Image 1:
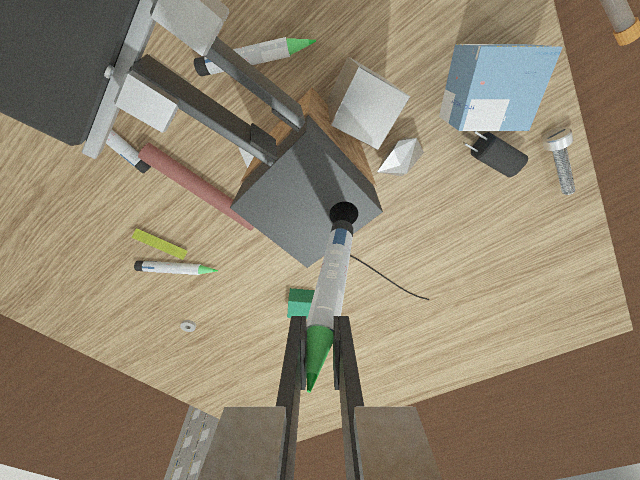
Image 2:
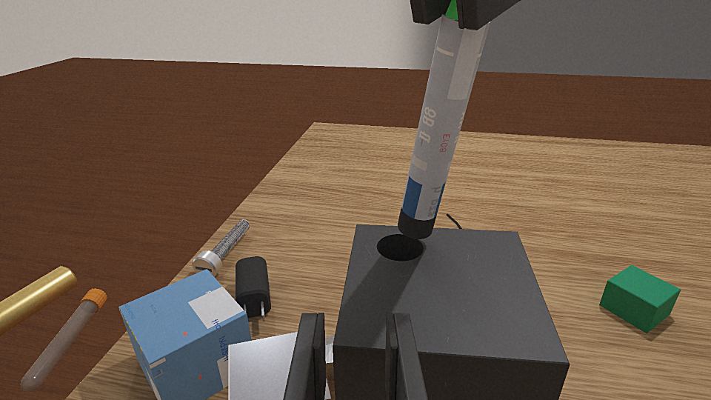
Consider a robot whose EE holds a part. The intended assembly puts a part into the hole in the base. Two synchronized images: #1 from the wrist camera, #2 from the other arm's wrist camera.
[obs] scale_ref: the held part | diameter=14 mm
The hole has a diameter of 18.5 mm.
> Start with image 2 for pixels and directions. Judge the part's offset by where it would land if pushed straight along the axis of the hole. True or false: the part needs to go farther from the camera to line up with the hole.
False
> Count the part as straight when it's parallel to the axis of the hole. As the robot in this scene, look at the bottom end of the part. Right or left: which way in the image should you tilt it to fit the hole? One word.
right
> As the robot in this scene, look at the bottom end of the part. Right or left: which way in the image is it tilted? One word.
left
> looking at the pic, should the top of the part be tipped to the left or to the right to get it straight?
left
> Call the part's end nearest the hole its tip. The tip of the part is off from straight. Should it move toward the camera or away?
toward
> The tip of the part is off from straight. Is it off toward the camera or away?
away
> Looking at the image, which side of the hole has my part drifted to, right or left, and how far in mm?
Right, 5 mm
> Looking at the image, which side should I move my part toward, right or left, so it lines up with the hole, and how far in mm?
Left, 5 mm
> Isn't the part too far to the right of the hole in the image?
Yes
